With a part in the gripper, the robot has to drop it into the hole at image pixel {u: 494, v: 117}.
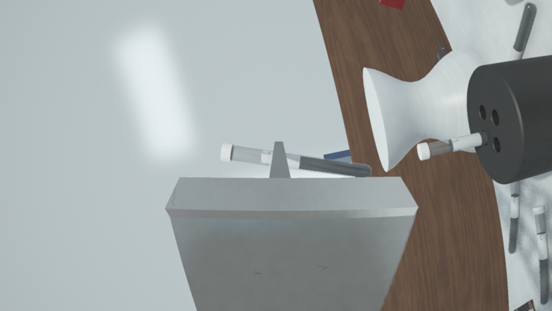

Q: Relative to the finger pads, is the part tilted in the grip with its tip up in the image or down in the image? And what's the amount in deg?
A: Down, 7 deg
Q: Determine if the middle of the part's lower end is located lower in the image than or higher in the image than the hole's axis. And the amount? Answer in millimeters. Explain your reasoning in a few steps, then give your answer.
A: Tip at (371, 172), hole at (494, 117)
Gap along the axis ≈ 78.8 mm
Pushed straight in, it lands at (496, 144)
Its miss has a component of 26.7 px down in the image
Scale that way ≈ 1.75 px/mm
Offset = 26.7 / 1.75 = 15.3 mm
=> Lower, 15.3 mm
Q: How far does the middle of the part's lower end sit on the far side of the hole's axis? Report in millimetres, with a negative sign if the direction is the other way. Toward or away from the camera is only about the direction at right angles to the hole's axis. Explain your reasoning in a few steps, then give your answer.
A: Tip at (371, 172), hole at (494, 117)
Gap along the axis ≈ 78.8 mm
Pushed straight in, it lands at (496, 144)
Its miss has a component of 3.5 px away from the camera
Scale that way ≈ 0.75 px/mm
Offset = 3.5 / 0.75 = 4.7 mm
=> 4.7
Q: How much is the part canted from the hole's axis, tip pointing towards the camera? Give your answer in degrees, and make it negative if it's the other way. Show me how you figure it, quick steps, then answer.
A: If it were straight, the part would be seen about 86° from end-on
It's seen about 72° from end-on
Its back end leans 86 - 72 = 14° towards the camera, so its tip points away from the camera
=> -14
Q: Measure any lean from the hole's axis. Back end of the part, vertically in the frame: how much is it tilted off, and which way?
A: 19°, up
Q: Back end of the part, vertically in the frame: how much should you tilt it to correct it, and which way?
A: 19°, down
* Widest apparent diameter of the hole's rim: 16 px
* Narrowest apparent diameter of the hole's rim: 7 px
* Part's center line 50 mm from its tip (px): (281, 159)
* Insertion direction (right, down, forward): [0.96, -0.20, -0.22]
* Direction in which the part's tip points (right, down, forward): [0.99, 0.14, 0.00]
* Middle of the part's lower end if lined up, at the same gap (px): (366, 144)
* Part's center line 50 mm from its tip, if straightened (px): (284, 189)
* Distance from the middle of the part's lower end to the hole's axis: 16.0 mm
